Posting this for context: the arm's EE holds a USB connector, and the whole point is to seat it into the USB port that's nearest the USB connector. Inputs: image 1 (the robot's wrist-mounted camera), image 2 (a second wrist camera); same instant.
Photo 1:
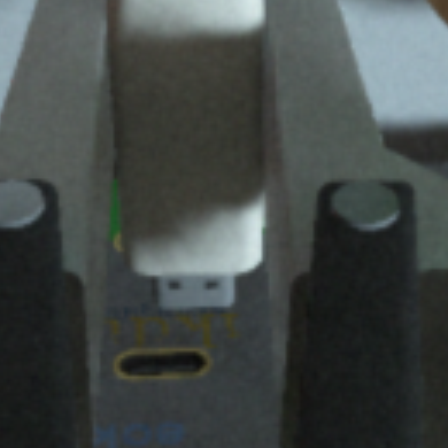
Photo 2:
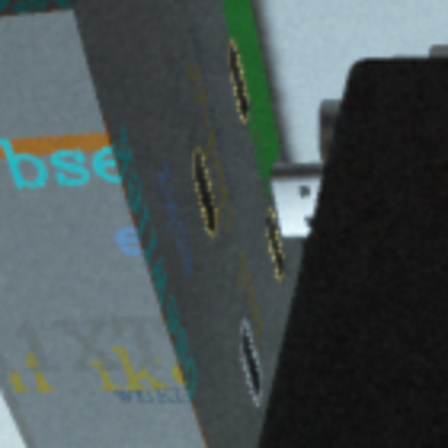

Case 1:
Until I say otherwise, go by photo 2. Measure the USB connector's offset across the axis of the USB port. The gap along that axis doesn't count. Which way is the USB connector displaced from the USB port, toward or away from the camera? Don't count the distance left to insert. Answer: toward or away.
away

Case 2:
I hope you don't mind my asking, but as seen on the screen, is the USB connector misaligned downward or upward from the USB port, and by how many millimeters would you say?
Downward, 1 mm

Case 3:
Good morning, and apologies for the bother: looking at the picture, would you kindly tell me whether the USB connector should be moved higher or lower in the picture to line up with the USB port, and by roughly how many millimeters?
Higher, by 1 mm
